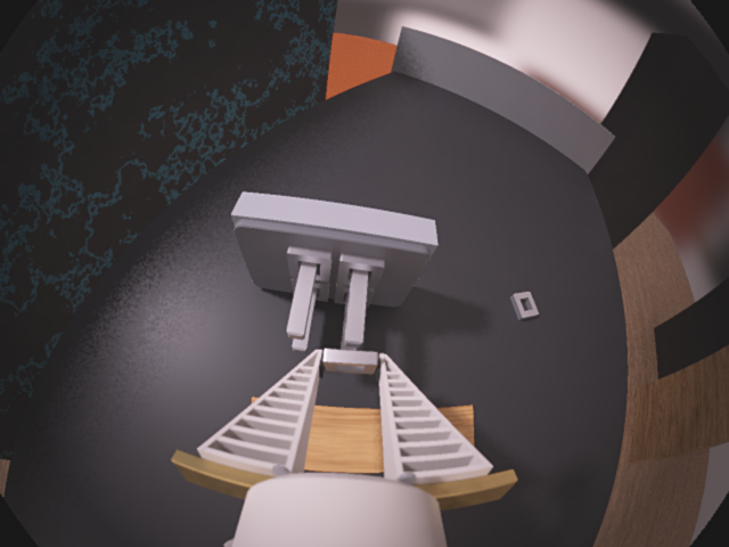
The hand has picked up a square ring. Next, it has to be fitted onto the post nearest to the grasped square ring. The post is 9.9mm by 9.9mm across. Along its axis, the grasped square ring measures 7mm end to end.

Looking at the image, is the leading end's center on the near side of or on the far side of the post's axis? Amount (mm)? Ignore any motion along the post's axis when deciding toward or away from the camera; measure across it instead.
Hard to tell from this view: probably between 6 mm to the near side and 4 mm to the far side. A closer look or another angle would help.
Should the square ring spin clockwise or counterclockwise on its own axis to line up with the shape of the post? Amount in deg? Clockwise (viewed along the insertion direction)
6° clockwise
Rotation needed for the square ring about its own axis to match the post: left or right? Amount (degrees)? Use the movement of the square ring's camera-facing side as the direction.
6° right
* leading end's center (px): (350, 356)
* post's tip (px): (352, 345)
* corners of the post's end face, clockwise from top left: (346, 342), (360, 344), (358, 347), (345, 346)
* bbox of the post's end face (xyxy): [345, 342, 360, 347]
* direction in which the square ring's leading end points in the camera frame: [0.04, -0.85, 0.53]
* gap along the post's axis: 7 mm
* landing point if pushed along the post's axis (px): (351, 344)
